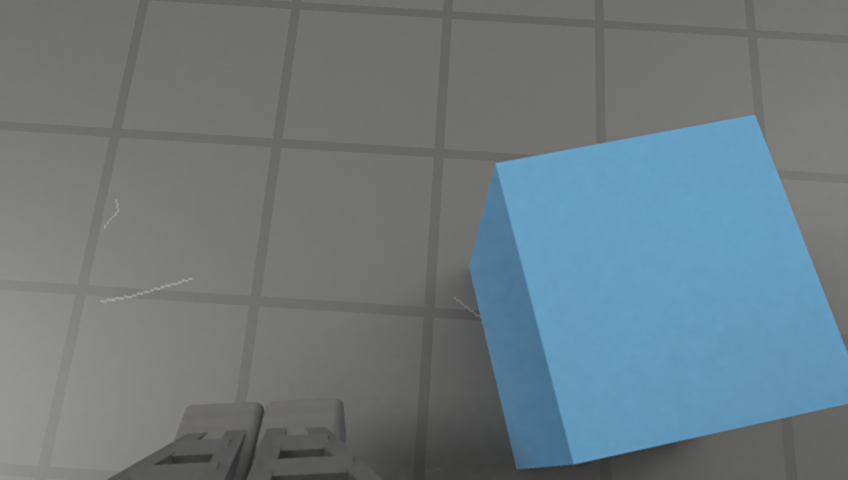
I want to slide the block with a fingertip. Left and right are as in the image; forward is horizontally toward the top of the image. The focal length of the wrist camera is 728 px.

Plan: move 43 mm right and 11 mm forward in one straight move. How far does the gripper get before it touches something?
About 19 mm

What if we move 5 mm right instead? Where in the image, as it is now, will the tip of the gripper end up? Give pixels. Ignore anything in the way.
(310, 422)
